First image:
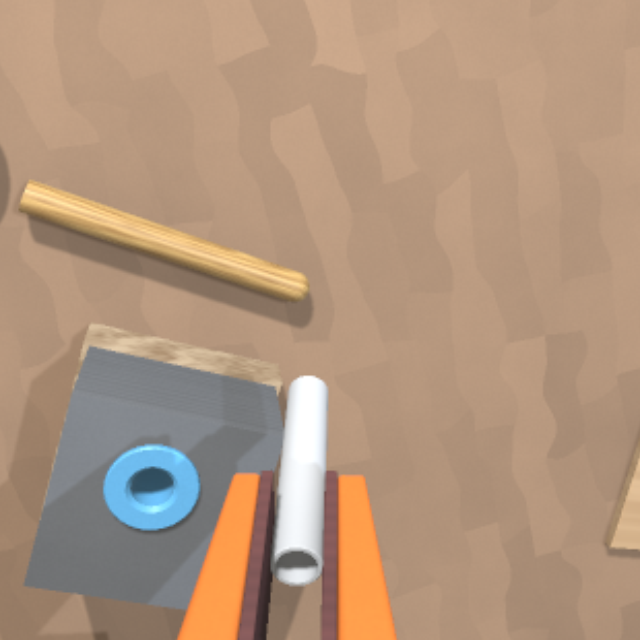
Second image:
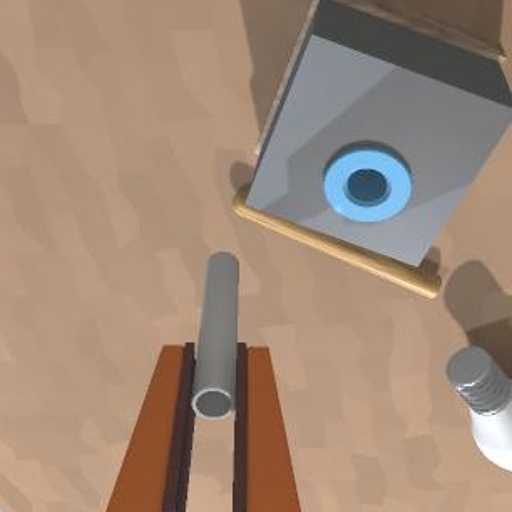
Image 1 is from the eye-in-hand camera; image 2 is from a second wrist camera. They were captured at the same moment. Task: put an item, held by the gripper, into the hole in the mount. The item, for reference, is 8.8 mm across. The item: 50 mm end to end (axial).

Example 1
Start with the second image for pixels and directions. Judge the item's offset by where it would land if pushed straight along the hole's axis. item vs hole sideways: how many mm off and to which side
33.1 mm, left
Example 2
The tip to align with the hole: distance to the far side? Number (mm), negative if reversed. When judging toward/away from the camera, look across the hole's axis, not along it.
-28.7
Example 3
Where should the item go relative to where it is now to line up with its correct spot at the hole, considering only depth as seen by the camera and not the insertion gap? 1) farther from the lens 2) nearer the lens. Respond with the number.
2
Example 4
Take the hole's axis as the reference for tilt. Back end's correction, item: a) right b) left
b
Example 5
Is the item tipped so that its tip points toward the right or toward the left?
Its tip points toward the left.
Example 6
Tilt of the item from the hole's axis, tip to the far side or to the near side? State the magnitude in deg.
far side, 9.3 degrees
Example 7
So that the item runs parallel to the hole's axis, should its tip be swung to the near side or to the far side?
near side
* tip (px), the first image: x=308, y=392
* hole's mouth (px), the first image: x=152, y=490
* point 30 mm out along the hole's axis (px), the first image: x=142, y=575
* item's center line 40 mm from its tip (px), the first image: x=299, y=523
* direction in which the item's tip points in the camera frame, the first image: [0.01, -0.41, 0.91]
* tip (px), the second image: x=223, y=265
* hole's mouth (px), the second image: x=366, y=187
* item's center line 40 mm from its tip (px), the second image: x=215, y=369
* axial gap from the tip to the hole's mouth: 6.6 mm
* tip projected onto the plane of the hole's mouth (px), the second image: x=227, y=249
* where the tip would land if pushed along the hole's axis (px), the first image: x=304, y=380
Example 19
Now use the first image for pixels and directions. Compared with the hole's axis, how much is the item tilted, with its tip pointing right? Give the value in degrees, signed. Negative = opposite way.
9.5
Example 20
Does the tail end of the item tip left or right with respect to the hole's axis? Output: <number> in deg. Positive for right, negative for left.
-9.5
